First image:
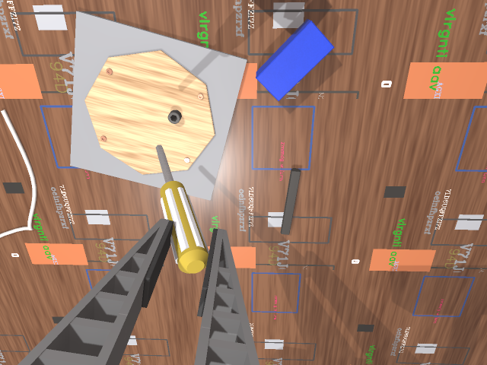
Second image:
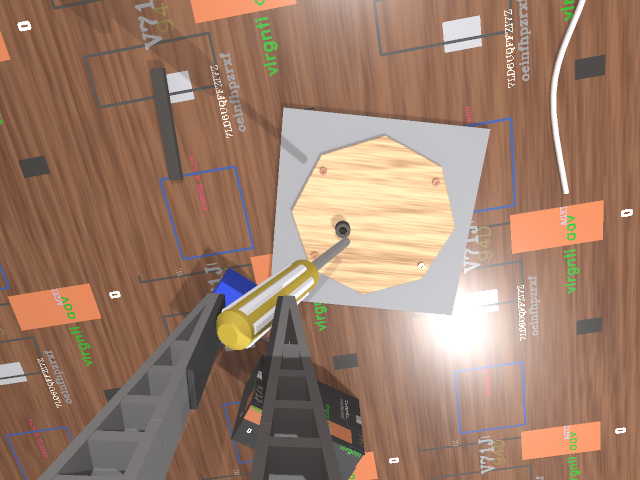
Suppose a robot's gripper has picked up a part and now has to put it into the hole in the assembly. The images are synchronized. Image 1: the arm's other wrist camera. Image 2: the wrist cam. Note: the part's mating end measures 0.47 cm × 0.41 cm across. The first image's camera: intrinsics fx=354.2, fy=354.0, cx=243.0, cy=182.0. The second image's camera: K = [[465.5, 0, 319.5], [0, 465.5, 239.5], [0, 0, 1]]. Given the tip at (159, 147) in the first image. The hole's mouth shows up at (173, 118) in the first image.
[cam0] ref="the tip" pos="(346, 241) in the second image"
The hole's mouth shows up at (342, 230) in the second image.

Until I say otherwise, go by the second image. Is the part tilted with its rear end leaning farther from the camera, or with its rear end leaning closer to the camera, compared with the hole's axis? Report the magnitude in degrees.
closer, 5°
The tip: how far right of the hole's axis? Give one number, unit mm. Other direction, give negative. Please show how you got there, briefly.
Tip at (346, 241), hole at (342, 230)
Gap along the axis ≈ 41.6 mm
Pushed straight in, it lands at (343, 219)
Its miss has a component of 2.0 px right
Scale that way ≈ 1.66 px/mm
Offset = 2.0 / 1.66 = 1.2 mm
Answer: 1.2
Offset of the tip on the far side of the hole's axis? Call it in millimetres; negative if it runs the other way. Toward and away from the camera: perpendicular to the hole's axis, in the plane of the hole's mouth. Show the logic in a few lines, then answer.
The second image: tip at (346, 241), hole at (342, 230)
The first image: tip at (159, 147), hole at (173, 118)
Let g be the gap along the axis, d the offset away from the second image's camera, and s the offset to the right in the second image
s ≈ 1.2 mm
In the second image it looks 5.6 mm out along the axis: 0.29 g + 0.96 d - 0.01 s = 5.6
In the first image it looks 21.2 mm out along the axis: 0.37 g - 0.74 d + 0.56 s = 21.2
Solving: g = 41.9 mm, d = -6.8 mm
Answer: -6.8
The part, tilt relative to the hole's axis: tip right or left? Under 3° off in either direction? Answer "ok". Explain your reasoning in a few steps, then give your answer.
Tip at (346, 241)
50 mm back along its center line: (307, 271)
If it were straight, that would be at (352, 278)
The difference has a component of 43.2 px left
At about 2.39 px/mm, that's 43.2 / 2.39 = 18.1 mm
Its rear end leans asin(18.1 / 50) = 21° that way, so its tip points right
Answer: right
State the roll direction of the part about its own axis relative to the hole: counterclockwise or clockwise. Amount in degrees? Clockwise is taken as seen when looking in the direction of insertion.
Unclear from this view: somewhere between 22° clockwise and 10° counterclockwise. I'd look again from closer, or from another side.
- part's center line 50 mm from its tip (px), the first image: (171, 187)
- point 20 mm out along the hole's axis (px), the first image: (167, 126)
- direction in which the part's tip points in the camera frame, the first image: [-0.32, -0.52, 0.79]
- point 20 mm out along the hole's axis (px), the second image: (344, 241)
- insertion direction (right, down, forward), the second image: [0.01, -0.31, 0.95]
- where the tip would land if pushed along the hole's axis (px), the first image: (172, 126)
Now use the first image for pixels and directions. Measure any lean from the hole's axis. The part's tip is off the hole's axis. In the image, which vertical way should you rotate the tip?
Down
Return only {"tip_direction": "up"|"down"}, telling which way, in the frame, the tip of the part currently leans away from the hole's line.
{"tip_direction": "up"}
